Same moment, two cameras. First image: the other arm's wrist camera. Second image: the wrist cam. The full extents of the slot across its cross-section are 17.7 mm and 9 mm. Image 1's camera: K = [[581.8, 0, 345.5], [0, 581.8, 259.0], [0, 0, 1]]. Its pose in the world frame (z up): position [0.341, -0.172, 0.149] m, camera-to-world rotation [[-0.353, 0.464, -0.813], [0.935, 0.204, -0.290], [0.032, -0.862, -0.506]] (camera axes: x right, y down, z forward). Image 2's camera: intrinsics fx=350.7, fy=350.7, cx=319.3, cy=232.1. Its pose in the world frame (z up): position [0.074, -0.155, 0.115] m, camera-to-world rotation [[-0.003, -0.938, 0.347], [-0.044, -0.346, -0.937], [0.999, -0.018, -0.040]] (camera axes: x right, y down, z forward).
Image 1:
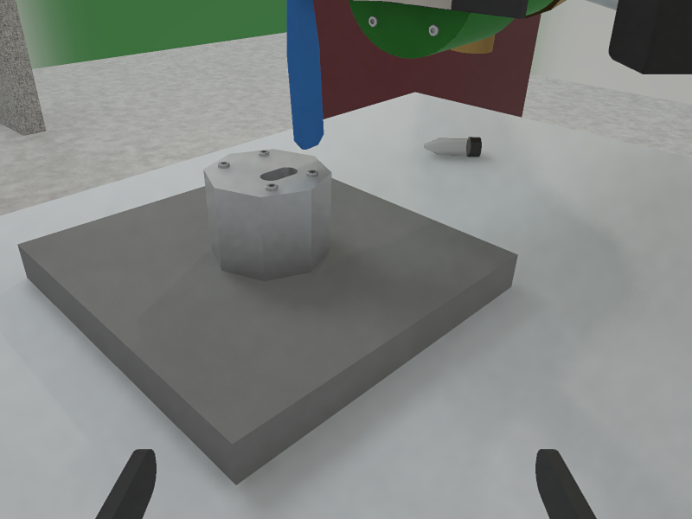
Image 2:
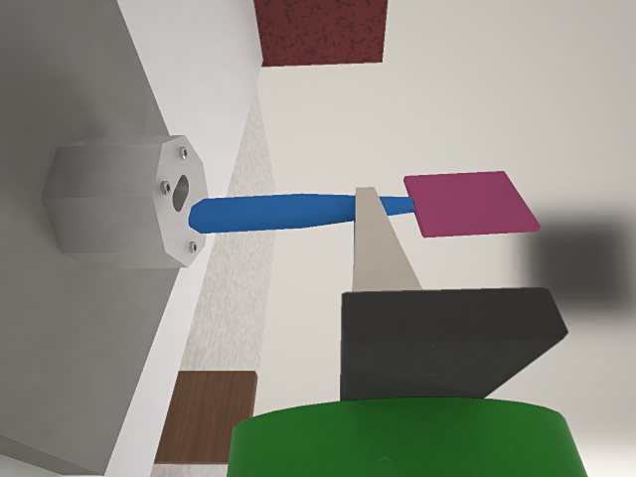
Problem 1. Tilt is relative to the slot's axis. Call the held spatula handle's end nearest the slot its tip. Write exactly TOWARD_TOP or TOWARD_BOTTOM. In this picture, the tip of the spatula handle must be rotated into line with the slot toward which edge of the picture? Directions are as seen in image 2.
TOWARD_TOP

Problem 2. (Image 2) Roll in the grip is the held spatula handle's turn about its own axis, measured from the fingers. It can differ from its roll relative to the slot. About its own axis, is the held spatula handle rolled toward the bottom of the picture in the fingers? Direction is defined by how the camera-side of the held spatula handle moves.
no

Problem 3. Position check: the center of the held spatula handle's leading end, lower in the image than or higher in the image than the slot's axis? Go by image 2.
lower

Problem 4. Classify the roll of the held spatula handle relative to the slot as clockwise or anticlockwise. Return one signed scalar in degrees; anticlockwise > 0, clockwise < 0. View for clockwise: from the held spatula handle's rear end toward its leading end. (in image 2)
1.4

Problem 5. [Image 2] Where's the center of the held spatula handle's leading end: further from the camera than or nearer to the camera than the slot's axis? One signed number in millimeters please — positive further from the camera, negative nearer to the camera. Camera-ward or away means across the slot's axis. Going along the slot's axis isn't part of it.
-13.0

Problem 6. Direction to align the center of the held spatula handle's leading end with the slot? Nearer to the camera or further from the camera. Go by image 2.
further

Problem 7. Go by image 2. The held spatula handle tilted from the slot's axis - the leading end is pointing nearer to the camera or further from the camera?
nearer

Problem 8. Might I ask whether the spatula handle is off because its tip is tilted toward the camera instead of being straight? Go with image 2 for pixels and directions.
Yes

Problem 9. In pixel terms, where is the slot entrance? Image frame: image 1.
(279, 173)

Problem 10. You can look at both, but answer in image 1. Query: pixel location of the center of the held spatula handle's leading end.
(309, 146)

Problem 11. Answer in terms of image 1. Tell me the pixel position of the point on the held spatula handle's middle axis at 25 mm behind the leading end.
(305, 87)

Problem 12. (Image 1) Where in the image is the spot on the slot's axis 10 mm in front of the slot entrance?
(278, 150)

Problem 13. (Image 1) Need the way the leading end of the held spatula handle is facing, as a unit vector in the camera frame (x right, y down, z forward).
[0.03, 0.84, 0.54]

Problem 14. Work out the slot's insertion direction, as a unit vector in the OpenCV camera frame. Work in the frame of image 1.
[-0.03, 0.86, 0.51]

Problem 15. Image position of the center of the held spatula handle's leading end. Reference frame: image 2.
(191, 216)

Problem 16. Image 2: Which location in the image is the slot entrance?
(181, 192)

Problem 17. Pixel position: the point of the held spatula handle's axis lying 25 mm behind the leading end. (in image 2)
(261, 212)

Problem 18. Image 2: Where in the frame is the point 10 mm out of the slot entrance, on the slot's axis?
(206, 192)

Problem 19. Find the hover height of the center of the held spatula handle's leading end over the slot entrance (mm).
9.0

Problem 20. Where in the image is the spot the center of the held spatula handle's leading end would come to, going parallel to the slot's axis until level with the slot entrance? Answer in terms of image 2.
(166, 216)

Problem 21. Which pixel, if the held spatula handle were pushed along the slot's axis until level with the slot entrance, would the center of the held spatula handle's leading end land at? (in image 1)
(309, 166)

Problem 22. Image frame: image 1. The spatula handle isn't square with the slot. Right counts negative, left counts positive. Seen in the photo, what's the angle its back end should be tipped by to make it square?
-3.8°

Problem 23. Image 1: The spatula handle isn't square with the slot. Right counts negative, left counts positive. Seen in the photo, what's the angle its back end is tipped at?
3.8°

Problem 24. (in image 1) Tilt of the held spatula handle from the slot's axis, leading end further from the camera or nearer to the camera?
further

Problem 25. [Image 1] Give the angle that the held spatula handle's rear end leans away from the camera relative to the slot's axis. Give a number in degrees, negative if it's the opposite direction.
-1.8
